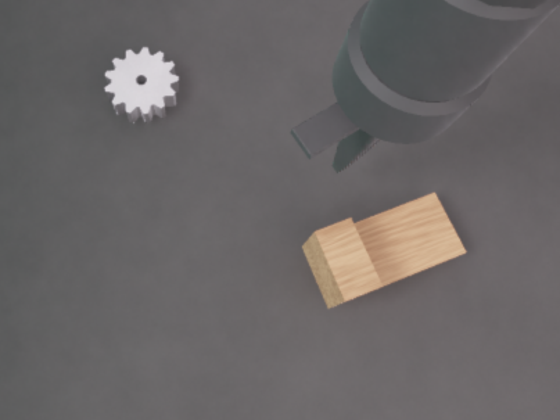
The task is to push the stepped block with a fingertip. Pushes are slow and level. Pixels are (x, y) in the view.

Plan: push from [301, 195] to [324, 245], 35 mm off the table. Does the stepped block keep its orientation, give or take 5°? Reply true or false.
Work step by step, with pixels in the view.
In the view, it goes mostly down.
The center of mass is at [369, 253]. Projected to the push's height, it's at [376, 249].
The push's line passes left of the center of mass.
Pushing down, left of the center of mass, turns it counterclockwise.
Answer: false
